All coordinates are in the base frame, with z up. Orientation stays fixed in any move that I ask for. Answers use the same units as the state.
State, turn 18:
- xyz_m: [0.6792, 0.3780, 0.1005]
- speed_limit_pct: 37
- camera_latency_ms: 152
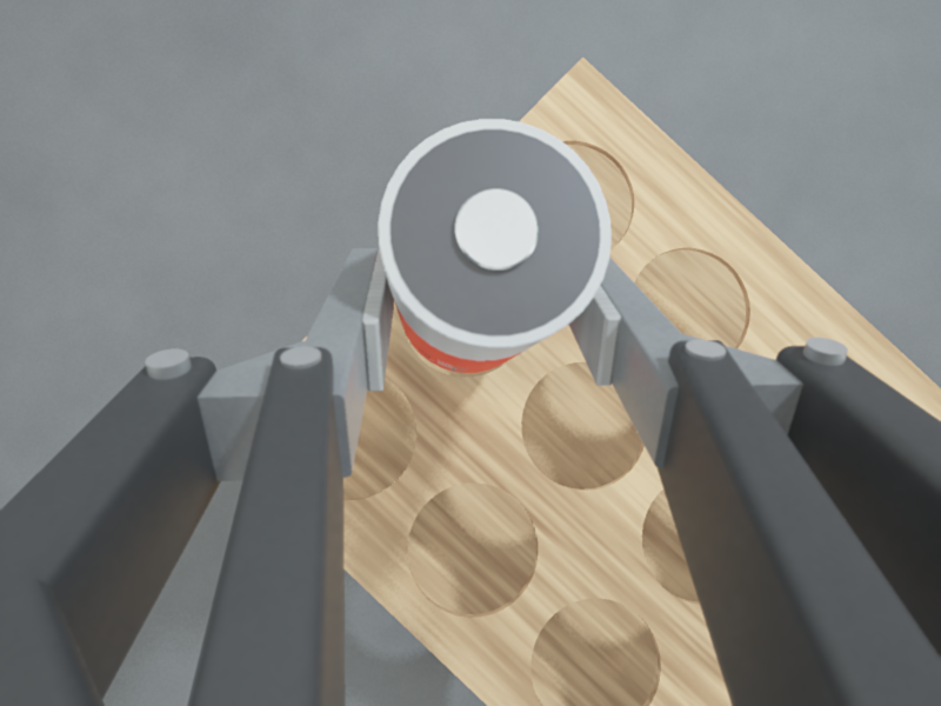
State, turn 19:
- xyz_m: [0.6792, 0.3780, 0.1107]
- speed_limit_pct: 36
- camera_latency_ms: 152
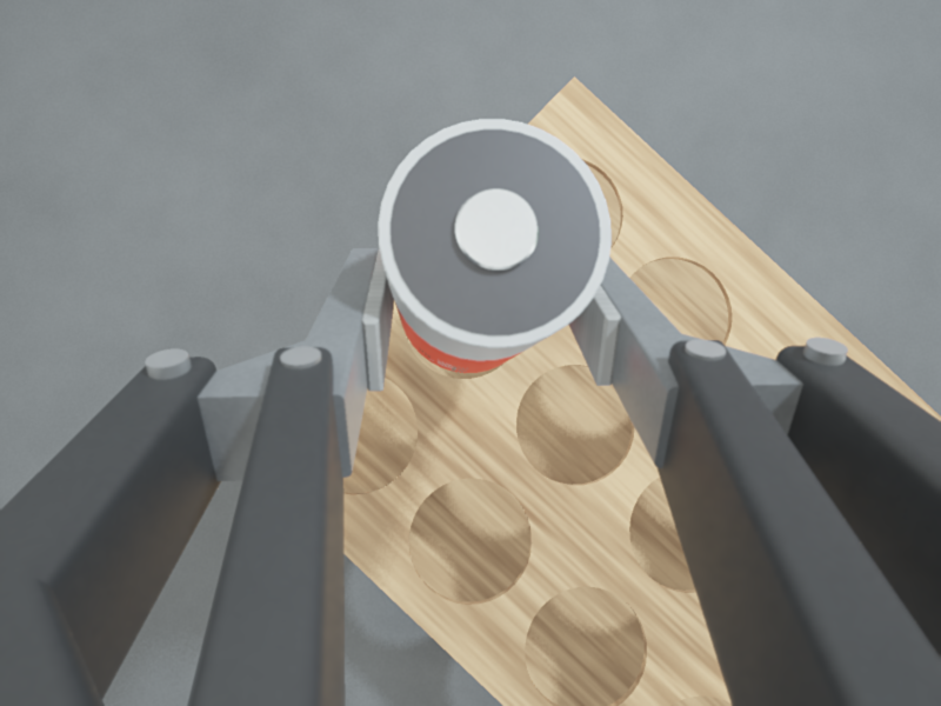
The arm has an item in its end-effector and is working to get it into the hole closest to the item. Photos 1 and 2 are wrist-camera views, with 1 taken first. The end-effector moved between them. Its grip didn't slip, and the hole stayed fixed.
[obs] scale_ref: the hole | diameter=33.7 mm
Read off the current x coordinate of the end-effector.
0.6792 m

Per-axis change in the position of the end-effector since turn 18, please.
[0.0000, 0.0000, 0.0102]

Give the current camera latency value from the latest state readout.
152 ms
